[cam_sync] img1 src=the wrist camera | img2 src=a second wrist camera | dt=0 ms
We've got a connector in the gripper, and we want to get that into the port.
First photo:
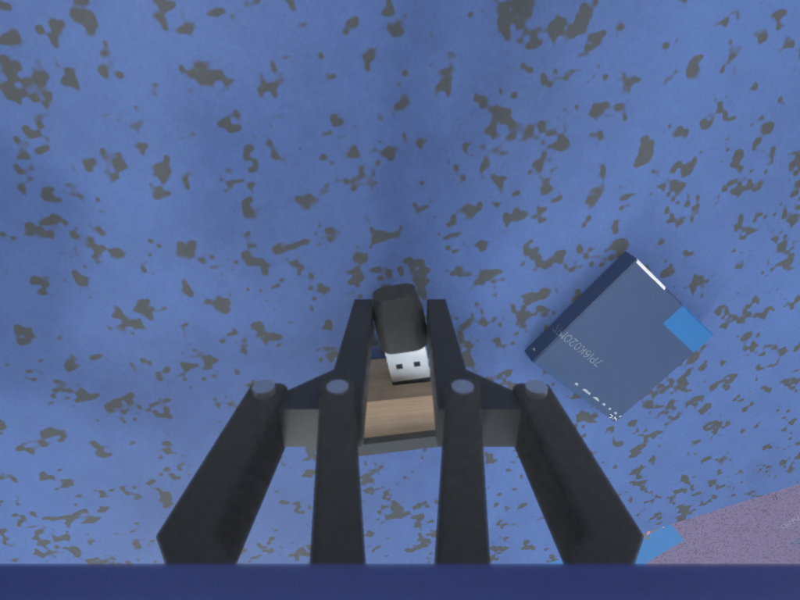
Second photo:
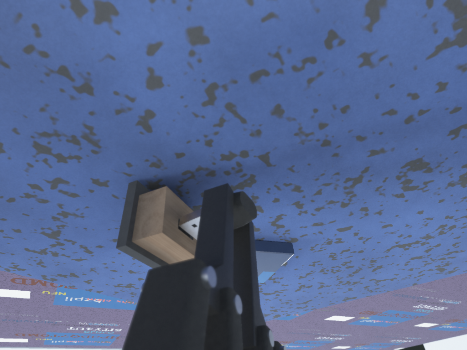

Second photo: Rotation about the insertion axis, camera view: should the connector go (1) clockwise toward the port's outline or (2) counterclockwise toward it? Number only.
2

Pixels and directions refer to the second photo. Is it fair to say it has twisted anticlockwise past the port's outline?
No

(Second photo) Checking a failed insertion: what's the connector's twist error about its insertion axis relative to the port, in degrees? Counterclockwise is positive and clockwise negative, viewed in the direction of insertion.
-9°

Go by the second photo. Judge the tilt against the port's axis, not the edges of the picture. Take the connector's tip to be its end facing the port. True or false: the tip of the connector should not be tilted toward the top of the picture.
False

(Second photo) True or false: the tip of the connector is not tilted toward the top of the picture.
True

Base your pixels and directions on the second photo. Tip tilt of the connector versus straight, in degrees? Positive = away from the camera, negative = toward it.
+9°

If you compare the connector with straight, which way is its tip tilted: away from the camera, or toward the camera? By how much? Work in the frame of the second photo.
Away from the camera, 9 degrees

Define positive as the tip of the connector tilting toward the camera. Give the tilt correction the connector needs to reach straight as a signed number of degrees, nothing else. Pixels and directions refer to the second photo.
9
